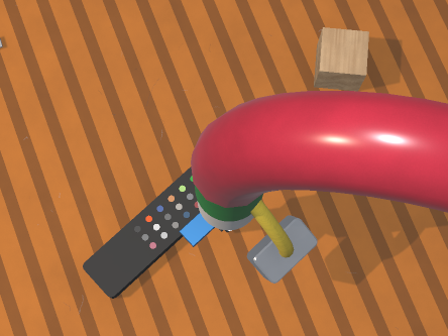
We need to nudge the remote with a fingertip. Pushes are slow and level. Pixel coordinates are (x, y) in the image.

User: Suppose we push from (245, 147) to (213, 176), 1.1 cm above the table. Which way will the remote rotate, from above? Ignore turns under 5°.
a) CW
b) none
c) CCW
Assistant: b
